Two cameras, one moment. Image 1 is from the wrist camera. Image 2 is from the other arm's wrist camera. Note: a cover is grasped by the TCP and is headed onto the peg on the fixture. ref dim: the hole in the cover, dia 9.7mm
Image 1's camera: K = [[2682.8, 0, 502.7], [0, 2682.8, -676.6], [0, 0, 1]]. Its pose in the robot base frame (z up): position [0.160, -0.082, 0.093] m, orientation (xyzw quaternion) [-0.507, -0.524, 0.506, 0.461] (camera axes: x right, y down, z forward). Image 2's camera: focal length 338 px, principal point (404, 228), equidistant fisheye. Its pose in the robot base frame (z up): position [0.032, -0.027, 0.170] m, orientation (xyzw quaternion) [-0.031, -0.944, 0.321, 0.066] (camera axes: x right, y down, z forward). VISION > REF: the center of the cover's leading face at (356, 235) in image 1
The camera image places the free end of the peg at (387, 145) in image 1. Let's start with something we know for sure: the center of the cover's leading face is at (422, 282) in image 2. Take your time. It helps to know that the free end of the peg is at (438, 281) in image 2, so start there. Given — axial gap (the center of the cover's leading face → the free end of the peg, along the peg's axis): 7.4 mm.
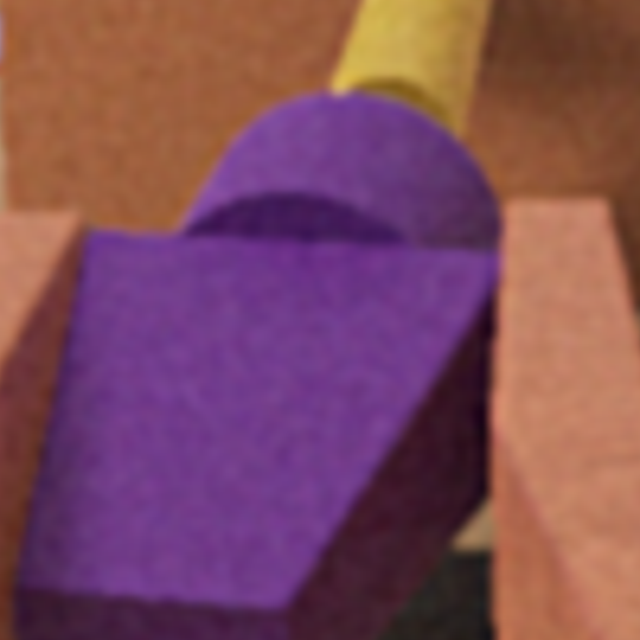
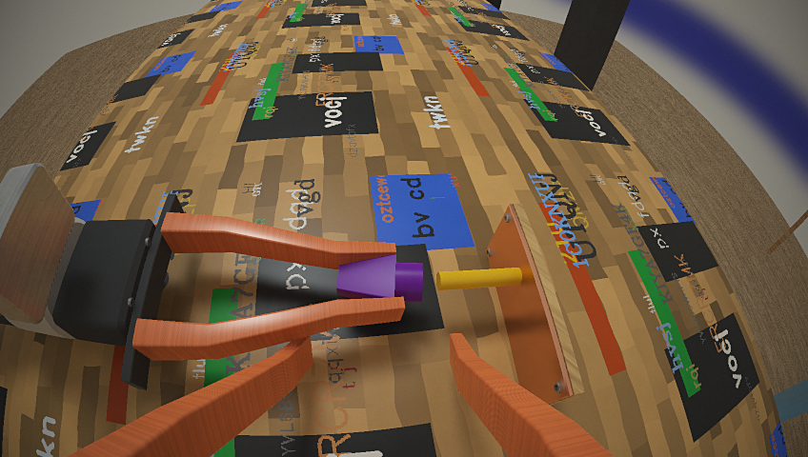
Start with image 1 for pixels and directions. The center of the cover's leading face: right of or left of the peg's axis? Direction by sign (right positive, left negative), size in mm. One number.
-0.3
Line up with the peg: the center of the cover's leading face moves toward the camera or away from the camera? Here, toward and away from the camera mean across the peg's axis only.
toward
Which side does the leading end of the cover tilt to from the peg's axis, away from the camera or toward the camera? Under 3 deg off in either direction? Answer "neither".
toward
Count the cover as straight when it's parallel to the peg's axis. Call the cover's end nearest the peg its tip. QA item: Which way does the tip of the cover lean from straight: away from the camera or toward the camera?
The tip leans 7° toward the camera.
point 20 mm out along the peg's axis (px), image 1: (350, 276)
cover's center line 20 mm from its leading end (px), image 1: (270, 416)
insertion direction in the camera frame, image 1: [0.06, -0.06, 1.00]
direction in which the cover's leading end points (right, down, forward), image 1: [0.18, -0.16, 0.97]
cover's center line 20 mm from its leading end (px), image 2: (381, 281)
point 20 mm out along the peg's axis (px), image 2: (397, 283)
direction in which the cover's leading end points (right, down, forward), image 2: [1.00, 0.02, 0.00]
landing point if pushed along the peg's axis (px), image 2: (437, 281)
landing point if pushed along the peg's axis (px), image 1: (370, 189)
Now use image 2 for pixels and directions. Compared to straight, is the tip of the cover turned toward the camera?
Yes
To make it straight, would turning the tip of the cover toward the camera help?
No
